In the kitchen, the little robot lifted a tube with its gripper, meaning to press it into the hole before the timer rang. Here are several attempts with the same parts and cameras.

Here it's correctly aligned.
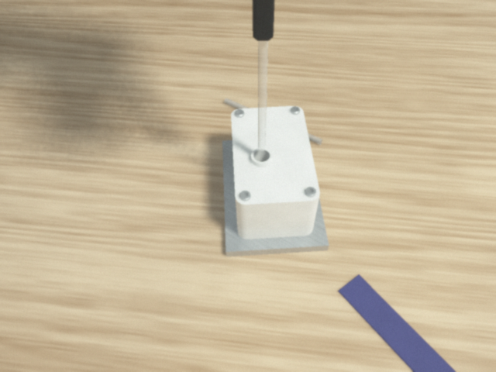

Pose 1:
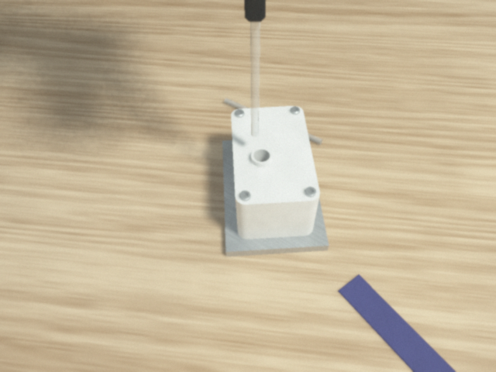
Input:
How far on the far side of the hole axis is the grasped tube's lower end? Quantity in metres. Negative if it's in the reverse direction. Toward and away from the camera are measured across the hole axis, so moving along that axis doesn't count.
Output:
+0.006
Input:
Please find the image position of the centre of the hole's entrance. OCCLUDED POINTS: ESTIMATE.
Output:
(261, 155)
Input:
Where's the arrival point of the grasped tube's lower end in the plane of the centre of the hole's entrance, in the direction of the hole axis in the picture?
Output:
(255, 147)
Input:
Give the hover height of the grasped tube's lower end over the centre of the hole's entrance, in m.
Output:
0.012 m

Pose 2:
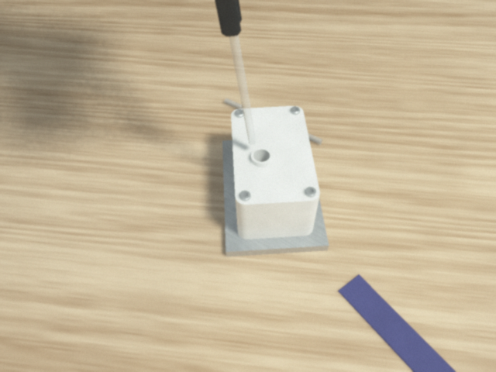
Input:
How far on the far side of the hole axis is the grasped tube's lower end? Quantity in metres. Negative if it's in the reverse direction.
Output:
+0.006
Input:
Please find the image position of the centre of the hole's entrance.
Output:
(261, 155)
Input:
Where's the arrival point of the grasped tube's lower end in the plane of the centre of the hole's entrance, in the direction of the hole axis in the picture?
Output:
(252, 148)
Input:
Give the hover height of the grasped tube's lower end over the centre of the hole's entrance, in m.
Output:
0.005 m

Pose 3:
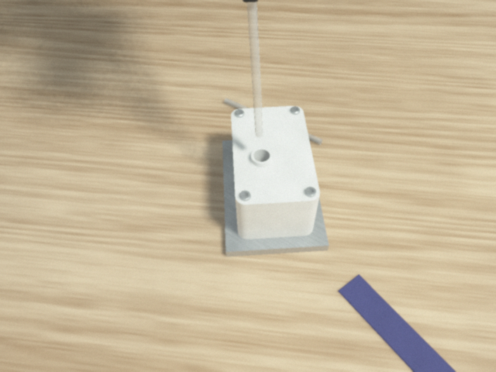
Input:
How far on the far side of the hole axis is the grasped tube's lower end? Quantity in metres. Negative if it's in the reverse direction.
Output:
+0.001
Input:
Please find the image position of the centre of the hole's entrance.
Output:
(261, 155)
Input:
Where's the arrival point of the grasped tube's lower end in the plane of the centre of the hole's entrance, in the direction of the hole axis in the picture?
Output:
(259, 154)
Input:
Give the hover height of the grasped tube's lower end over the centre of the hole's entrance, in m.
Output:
0.017 m

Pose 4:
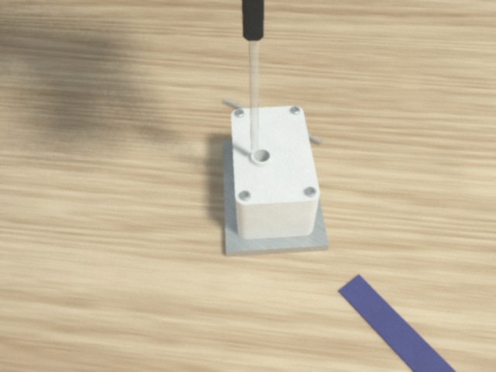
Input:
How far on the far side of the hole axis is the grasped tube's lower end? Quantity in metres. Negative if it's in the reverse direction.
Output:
0.000
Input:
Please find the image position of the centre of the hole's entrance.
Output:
(261, 155)
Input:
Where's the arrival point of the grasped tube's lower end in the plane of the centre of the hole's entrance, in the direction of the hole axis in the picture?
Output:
(254, 155)
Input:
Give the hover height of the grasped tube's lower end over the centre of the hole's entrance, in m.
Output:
0.006 m

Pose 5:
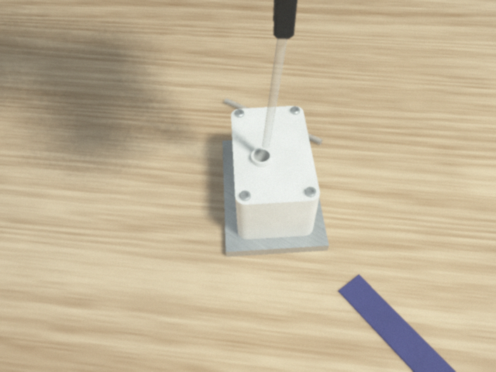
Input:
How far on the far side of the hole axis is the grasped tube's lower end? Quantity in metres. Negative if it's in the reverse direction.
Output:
+0.001
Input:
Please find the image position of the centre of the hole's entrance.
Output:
(261, 155)
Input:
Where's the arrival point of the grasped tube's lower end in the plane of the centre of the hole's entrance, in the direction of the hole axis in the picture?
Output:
(265, 154)
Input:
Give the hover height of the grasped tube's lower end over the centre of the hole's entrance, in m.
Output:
0.008 m

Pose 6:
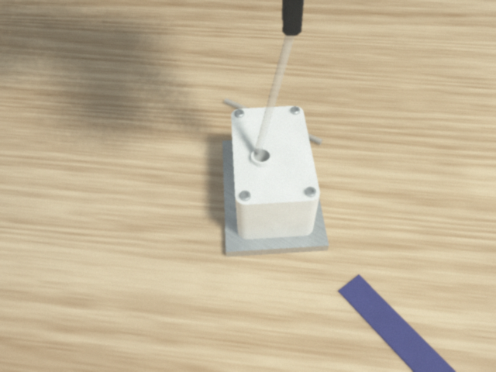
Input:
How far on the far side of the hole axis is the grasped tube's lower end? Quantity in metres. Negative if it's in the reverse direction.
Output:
+0.003
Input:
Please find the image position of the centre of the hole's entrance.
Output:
(261, 155)
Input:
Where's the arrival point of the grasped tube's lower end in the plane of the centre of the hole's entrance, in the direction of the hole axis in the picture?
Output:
(258, 152)
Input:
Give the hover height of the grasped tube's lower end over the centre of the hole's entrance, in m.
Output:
0.001 m

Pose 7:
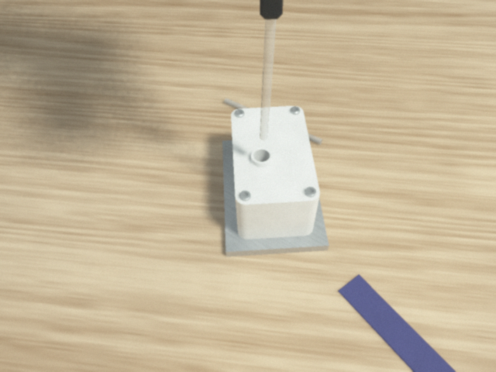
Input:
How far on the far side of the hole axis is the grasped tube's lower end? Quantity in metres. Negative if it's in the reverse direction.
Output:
-0.005
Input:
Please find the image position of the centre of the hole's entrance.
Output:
(261, 155)
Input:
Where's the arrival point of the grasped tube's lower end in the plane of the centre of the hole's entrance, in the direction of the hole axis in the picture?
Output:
(263, 162)
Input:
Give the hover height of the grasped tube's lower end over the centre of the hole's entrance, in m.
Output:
0.021 m
